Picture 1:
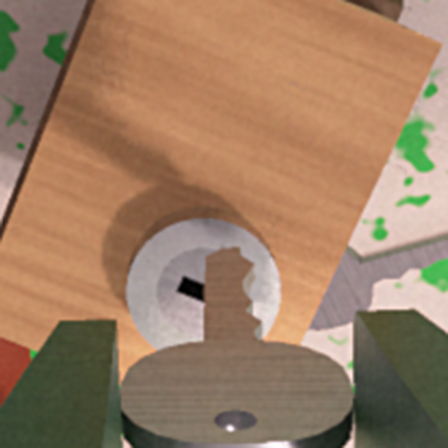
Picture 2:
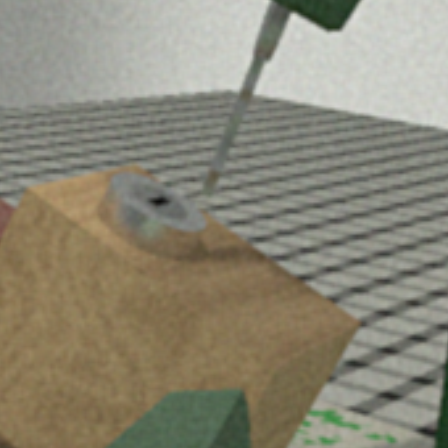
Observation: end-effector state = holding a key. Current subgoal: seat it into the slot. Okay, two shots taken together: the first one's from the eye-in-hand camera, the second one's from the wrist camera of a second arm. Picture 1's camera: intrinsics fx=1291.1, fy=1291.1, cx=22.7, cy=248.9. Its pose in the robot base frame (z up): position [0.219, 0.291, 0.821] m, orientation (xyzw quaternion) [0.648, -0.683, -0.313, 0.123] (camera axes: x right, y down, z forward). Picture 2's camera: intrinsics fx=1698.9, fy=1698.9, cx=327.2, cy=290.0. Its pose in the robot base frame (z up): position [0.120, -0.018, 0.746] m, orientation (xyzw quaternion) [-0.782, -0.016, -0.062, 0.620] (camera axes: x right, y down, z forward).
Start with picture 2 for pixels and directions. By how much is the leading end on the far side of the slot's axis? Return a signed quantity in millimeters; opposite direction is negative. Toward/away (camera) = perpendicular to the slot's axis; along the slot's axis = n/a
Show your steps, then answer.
Picture 2: leading end at (205, 194), slot at (159, 201)
Picture 1: leading end at (231, 255), slot at (203, 292)
Let g be the gap along the axis, d the offset away from picture 2's camera, and s the offset to the right in picture 2
s ≈ 7.3 mm
In picture 2 it looks 5.5 mm out along the axis: 0.94 g + 0.34 d = 5.5
In picture 1 it looks 4.1 mm across the axis (right is positive): -0.99 d + 0.16 s = 4.1
Solving: g = 6.9 mm, d = -3.0 mm
=> -3.0
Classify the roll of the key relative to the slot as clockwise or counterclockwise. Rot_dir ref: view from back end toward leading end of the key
Counterclockwise
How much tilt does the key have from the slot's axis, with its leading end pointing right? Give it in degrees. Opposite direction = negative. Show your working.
Leading end at (205, 194)
30 mm back along its center line: (261, 53)
If it were straight, that would be at (277, 62)
The difference has a component of 17.8 px left
At about 5.31 px/mm, that's 17.8 / 5.31 = 3.4 mm
Its back end leans asin(3.4 / 30) = 7° that way, so its leading end points right
=> +7
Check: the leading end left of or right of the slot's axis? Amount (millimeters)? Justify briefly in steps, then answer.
Leading end at (205, 194), slot at (159, 201)
Gap along the axis ≈ 7.0 mm
Pushed straight in, it lands at (189, 223)
Its miss has a component of 37.2 px right
Scale that way ≈ 5.1 px/mm
Offset = 37.2 / 5.1 = 7.3 mm
=> Right, 7.3 mm
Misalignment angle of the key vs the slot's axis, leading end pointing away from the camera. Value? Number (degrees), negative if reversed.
-2
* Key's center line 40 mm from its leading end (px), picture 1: (234, 398)
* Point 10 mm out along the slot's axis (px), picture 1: (205, 315)
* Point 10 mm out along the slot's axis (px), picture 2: (181, 159)
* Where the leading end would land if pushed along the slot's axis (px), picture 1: (229, 241)
